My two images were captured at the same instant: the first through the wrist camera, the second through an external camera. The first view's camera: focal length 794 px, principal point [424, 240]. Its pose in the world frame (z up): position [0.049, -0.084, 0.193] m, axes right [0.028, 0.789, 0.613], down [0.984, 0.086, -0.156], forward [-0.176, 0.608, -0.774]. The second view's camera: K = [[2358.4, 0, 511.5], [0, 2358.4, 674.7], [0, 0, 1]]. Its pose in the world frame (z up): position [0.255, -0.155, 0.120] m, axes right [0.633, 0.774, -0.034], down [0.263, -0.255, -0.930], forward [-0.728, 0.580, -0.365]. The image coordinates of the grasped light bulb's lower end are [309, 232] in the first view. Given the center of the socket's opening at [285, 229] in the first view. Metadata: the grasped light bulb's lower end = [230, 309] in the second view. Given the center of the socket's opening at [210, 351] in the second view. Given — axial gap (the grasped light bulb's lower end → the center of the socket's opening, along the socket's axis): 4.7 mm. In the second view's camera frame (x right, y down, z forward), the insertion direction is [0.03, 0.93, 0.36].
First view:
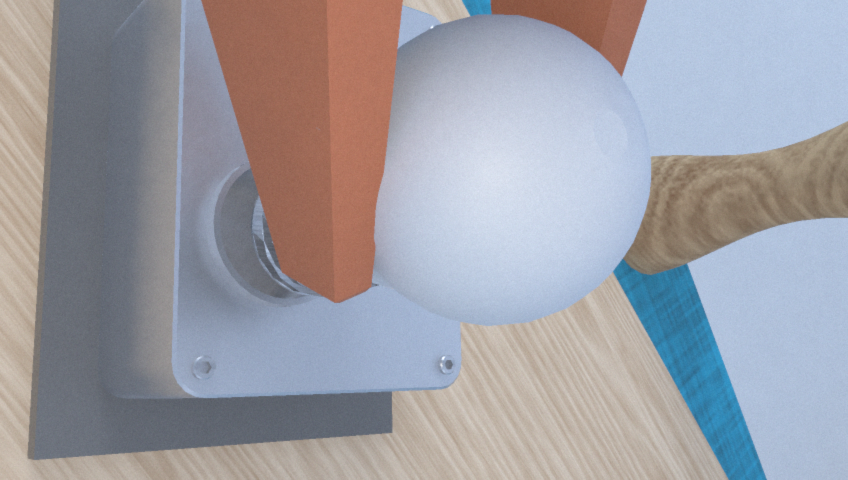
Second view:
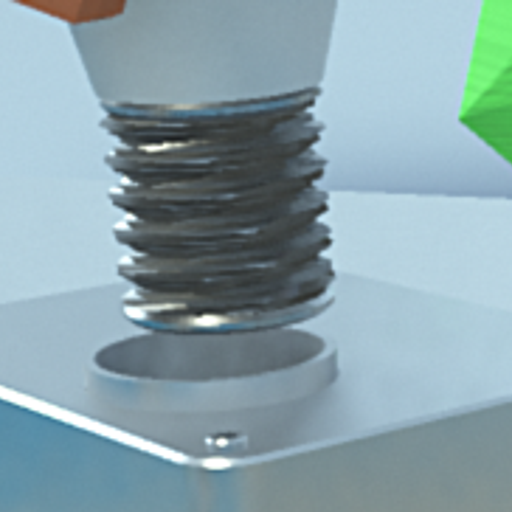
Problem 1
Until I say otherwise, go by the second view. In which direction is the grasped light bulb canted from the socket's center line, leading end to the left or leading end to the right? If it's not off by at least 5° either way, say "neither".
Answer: neither

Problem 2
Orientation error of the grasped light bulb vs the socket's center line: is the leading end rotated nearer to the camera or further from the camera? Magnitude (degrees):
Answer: further, 1°
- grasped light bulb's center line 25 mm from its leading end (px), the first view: [380, 209]
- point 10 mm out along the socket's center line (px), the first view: [311, 220]
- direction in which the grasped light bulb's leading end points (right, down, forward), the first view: [-0.60, 0.15, 0.79]
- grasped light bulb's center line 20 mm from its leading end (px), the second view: [214, 138]
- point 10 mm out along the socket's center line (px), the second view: [203, 267]
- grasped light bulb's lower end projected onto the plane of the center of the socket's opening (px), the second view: [233, 348]
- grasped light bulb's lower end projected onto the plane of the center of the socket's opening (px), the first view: [297, 236]
